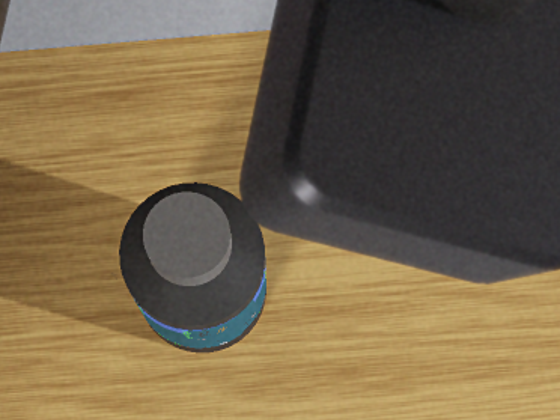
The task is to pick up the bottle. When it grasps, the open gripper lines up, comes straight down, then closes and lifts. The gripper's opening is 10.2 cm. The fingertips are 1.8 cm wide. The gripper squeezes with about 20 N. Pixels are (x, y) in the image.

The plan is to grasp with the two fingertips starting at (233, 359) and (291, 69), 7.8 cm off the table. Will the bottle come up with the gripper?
No.
